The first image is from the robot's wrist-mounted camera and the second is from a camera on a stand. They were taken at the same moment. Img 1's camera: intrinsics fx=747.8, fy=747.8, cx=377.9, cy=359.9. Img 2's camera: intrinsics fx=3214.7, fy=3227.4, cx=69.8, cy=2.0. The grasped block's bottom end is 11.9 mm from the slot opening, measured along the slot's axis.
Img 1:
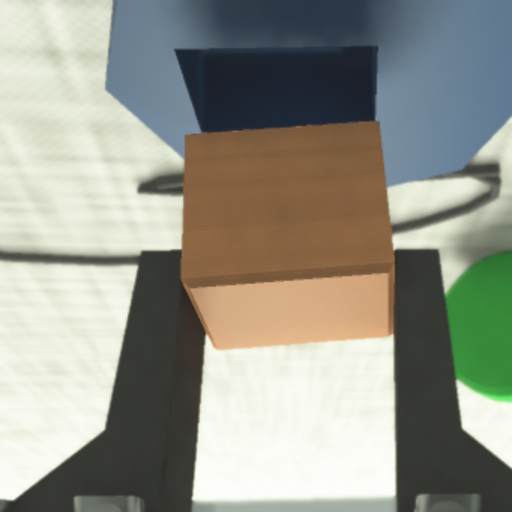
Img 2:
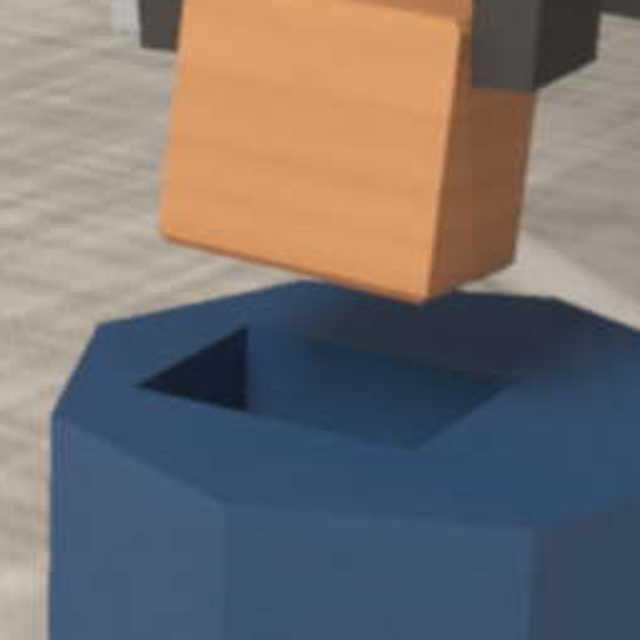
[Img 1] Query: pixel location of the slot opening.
(283, 97)
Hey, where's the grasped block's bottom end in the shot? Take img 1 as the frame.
(290, 169)
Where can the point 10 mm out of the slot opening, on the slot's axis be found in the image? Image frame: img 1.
(283, 155)
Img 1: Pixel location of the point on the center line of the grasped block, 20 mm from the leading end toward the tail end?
(295, 290)
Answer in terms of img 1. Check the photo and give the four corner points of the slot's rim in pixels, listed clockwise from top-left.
(173, 48), (378, 45), (375, 138), (204, 141)
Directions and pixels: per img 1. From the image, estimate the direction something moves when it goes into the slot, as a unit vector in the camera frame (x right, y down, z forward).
[-0.04, -0.95, 0.32]
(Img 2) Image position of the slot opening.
(325, 384)
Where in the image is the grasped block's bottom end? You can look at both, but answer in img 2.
(336, 258)
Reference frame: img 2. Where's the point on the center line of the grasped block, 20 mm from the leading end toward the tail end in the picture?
(364, 31)
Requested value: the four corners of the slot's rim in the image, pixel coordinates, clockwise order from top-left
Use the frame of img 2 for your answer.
(132, 387), (248, 324), (517, 381), (412, 451)
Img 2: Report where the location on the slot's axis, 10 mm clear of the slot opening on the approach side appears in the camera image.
(329, 275)
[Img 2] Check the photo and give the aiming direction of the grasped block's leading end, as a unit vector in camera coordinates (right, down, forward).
[-0.11, 0.98, 0.16]
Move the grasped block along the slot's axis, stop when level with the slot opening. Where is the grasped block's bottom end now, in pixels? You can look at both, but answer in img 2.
(331, 388)
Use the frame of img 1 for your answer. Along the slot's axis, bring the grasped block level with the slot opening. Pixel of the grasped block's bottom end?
(290, 100)
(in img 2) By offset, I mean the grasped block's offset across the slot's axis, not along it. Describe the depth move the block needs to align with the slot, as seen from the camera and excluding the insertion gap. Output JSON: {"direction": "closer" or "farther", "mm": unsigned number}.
{"direction": "farther", "mm": 1}
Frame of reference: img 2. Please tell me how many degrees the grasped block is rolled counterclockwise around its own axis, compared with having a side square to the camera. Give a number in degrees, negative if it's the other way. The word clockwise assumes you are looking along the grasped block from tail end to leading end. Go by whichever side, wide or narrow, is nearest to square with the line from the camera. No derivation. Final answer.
-25
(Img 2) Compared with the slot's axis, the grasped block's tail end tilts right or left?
Right
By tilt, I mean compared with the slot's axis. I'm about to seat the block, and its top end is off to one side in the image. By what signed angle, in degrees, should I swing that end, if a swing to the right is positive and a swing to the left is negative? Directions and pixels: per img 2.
-5°
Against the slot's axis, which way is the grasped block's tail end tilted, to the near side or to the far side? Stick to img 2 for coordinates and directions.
Far side
